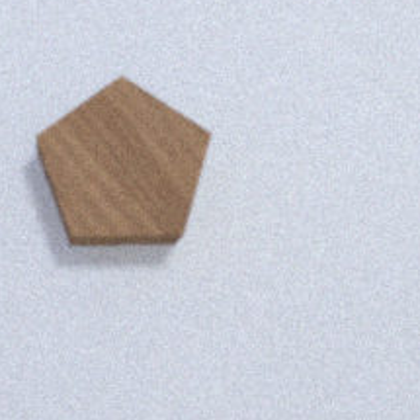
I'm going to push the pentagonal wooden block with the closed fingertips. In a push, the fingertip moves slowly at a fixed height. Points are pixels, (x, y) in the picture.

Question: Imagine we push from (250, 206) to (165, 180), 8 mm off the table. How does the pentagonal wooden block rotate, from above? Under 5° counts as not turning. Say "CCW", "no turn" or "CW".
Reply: no turn

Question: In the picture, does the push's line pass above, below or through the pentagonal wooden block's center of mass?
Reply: Through it

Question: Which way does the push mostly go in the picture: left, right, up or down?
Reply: left
